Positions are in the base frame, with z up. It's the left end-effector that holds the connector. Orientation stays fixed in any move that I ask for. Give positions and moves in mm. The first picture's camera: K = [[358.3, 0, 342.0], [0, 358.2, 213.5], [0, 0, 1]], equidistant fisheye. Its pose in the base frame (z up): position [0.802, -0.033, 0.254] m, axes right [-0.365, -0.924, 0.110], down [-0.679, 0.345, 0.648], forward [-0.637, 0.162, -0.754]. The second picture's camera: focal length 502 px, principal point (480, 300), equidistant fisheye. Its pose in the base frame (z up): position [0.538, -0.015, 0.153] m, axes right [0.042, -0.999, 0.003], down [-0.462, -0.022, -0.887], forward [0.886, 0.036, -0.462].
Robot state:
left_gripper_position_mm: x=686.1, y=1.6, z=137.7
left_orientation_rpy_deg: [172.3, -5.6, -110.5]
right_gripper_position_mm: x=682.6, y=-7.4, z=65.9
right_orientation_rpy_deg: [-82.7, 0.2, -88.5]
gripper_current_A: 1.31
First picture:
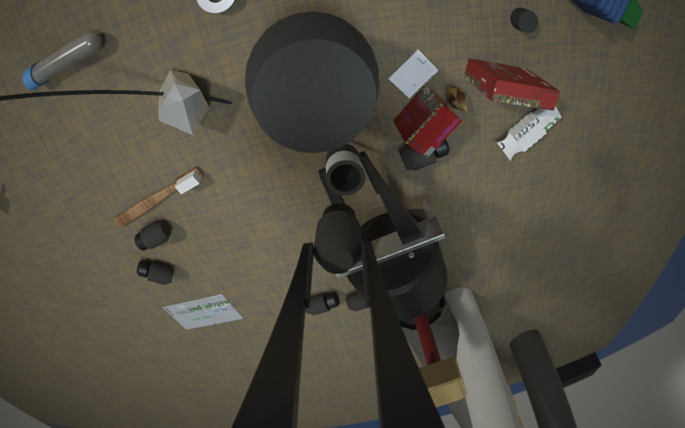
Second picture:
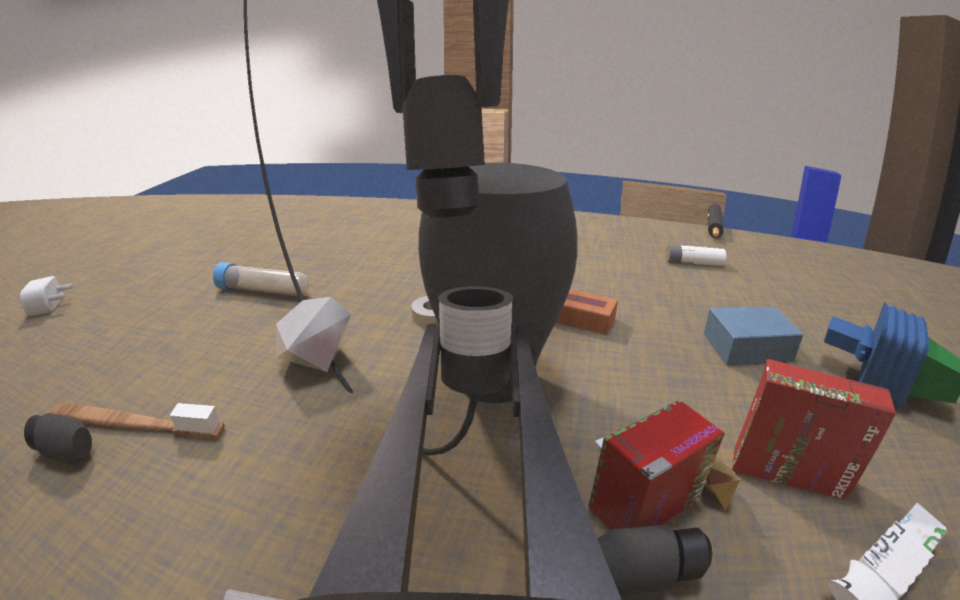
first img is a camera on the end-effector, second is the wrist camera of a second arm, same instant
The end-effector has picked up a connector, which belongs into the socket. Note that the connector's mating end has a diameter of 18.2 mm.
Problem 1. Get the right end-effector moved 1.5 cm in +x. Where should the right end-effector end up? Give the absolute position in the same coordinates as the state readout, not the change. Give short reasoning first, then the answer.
Now at x=682.6, y=-7.4, z=65.9
Move by x=15.0, y=0.0, z=0.0
x: 682.6 + 15.0 = 697.6
y: -7.4 + 0.0 = -7.4
z: 65.9 + 0.0 = 65.9
Answer: x=697.6, y=-7.4, z=65.9
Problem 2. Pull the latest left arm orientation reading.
[172.3, -5.6, -110.5]
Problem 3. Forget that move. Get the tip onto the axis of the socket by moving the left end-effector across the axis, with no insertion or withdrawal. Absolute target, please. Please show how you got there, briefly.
Now at x=686.1, y=1.6, z=137.7
Move by x=5.8, y=-7.8, z=-0.9
x: 686.1 + 5.8 = 691.9
y: 1.6 - 7.8 = -6.2
z: 137.7 - 0.9 = 136.8
Answer: x=691.9, y=-6.2, z=136.8
